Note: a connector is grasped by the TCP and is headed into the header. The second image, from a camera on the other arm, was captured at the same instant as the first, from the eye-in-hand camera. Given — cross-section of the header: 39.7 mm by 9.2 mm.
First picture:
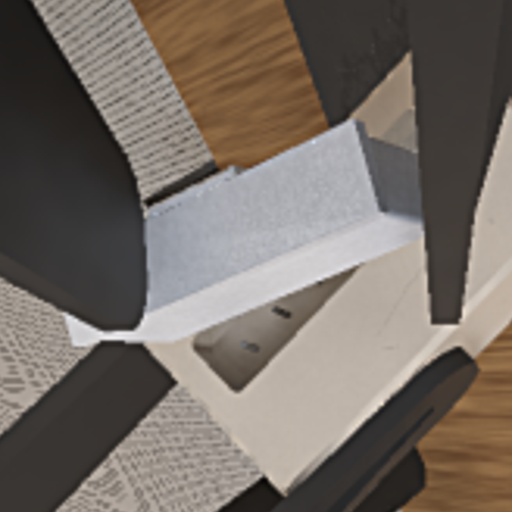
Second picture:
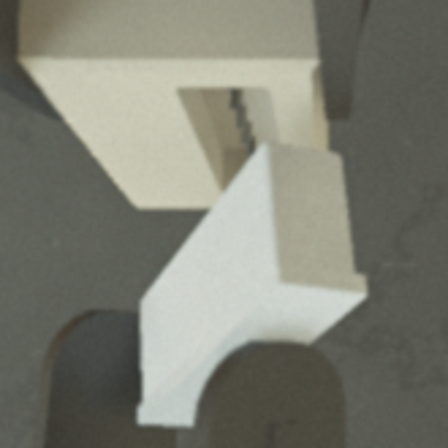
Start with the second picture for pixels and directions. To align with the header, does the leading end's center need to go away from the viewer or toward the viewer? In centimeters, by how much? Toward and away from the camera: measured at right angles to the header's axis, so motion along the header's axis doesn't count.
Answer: Away, 0.2 cm
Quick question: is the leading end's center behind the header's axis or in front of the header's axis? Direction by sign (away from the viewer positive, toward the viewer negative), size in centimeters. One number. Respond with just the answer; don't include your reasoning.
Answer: -0.2
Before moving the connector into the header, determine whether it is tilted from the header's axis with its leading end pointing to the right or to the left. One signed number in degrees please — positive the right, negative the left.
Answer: -4
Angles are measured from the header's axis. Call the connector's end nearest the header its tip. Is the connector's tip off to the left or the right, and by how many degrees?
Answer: The left, 4°
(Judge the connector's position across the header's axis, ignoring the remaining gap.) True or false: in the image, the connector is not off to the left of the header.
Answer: False
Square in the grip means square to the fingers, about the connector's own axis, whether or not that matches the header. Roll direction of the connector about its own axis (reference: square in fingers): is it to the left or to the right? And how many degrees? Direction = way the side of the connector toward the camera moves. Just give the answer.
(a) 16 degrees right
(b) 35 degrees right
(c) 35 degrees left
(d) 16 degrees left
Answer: d
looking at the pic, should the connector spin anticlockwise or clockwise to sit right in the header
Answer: anticlockwise
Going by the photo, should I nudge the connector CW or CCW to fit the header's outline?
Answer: Nudge it 29° CCW.
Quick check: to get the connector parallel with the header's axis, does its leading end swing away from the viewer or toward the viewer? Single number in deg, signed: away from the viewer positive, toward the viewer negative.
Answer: -16
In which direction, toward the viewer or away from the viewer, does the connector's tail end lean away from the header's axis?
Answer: Toward
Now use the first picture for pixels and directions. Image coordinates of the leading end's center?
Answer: [288, 253]
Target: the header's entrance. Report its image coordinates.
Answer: [321, 254]
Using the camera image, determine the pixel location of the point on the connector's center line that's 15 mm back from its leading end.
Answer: [206, 242]
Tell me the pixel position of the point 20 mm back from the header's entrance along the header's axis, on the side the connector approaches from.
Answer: [264, 215]
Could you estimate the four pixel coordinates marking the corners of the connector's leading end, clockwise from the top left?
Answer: [150, 275], [423, 150], [445, 228], [170, 343]
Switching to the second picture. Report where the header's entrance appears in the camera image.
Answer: [241, 149]
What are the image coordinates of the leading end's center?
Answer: [229, 236]
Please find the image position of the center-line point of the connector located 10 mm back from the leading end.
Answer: [234, 318]
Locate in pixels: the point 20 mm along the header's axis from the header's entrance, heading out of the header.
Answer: [239, 321]
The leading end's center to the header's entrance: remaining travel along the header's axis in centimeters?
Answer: 1.1 cm
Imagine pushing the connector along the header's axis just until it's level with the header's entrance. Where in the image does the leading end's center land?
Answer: [230, 144]
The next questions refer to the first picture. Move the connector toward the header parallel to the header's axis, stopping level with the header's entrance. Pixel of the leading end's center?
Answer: [317, 271]
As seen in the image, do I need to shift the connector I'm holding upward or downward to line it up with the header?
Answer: upward
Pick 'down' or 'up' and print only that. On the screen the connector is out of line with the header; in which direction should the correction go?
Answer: up
